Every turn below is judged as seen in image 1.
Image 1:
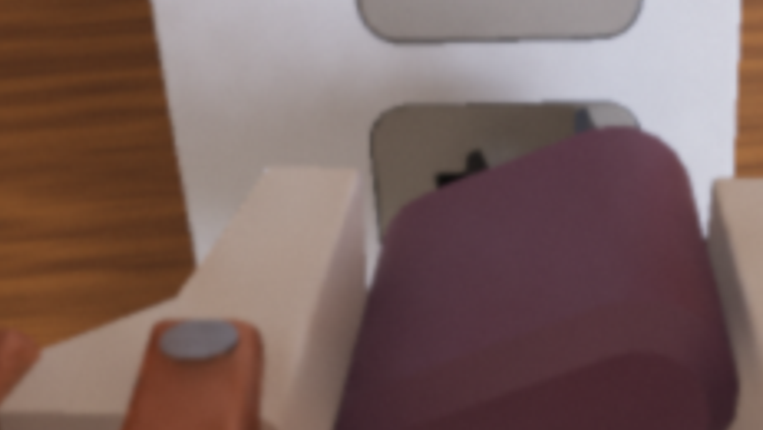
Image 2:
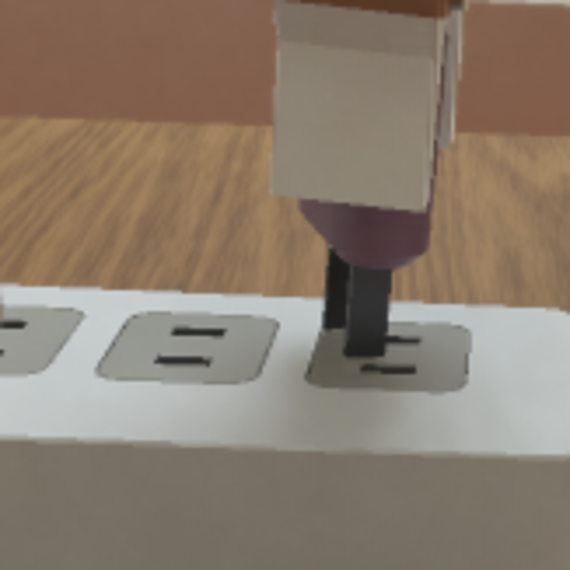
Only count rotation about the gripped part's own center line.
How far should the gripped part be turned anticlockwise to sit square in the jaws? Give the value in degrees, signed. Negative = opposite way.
-24

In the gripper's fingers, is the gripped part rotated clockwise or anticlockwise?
Anticlockwise
